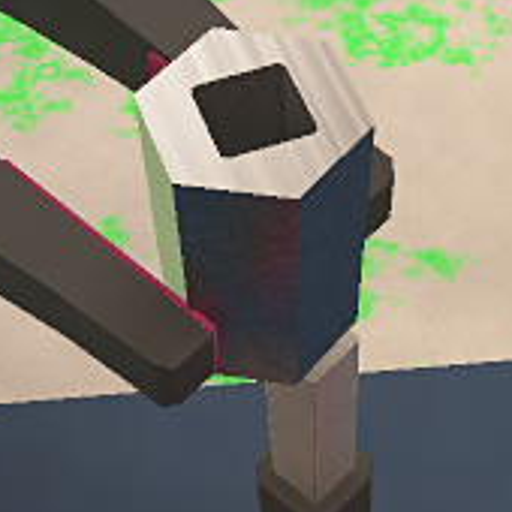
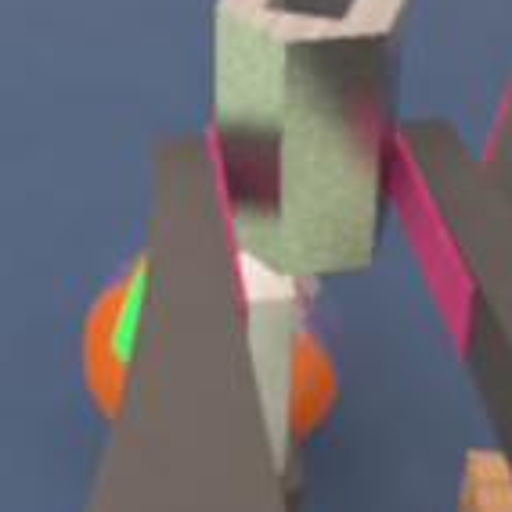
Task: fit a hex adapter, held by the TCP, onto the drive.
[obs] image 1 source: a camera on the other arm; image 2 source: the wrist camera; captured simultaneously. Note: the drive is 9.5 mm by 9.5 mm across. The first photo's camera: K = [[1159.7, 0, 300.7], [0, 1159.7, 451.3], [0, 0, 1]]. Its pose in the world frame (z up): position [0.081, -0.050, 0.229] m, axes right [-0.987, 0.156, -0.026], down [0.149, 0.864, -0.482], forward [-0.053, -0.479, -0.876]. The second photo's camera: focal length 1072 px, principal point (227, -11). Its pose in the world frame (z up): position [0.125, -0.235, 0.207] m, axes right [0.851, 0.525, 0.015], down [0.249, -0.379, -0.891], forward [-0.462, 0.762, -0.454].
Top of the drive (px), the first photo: (310, 341)
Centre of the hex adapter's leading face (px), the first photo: (260, 309)
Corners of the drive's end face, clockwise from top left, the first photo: (258, 343), (308, 299), (361, 338), (312, 384)
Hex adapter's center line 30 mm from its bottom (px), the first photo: (254, 133)
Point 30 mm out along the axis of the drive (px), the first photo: (304, 183)
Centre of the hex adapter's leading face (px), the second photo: (304, 223)
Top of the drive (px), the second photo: (256, 275)
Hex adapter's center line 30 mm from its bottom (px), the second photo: (311, 21)
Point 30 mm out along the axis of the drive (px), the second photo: (262, 92)
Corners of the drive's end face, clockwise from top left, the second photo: (218, 254), (284, 250), (296, 297), (226, 302)
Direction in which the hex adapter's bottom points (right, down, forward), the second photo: [0.00, 0.91, 0.42]
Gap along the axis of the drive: 10.8 mm
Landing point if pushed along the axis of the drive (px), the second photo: (301, 285)
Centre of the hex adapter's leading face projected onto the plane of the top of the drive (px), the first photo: (265, 358)

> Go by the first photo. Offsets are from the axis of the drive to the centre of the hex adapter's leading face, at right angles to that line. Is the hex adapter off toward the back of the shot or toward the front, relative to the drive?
Toward the front

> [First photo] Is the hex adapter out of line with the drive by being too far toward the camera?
Yes

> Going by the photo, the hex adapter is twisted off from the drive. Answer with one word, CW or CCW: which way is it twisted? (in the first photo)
CW

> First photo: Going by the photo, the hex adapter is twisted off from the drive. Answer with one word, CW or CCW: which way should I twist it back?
CCW

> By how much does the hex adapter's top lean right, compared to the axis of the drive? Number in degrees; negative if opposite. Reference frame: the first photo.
2

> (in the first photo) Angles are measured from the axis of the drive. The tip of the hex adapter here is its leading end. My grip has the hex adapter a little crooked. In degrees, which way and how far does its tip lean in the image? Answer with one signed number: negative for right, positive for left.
2°

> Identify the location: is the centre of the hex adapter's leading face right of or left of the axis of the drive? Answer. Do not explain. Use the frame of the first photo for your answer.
Left

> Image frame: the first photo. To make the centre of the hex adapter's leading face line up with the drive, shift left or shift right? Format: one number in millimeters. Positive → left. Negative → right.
-5.9
